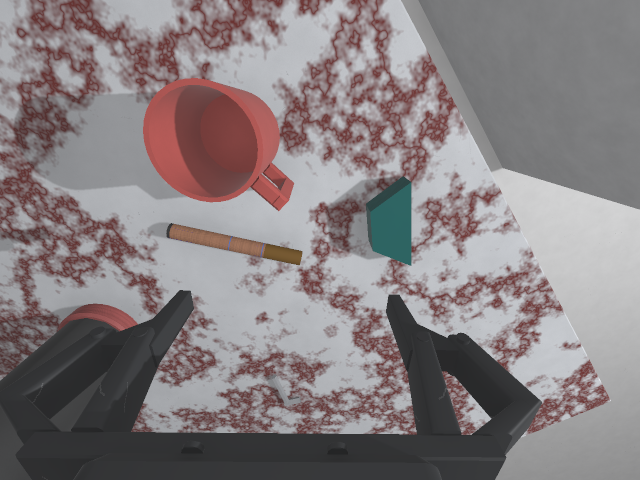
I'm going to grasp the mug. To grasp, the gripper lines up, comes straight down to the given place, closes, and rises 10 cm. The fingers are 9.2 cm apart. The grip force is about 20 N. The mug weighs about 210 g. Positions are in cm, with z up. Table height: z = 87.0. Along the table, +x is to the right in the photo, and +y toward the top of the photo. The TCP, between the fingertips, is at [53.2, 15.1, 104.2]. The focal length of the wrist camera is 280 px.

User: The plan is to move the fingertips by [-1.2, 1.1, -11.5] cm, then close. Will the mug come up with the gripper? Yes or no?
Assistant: No
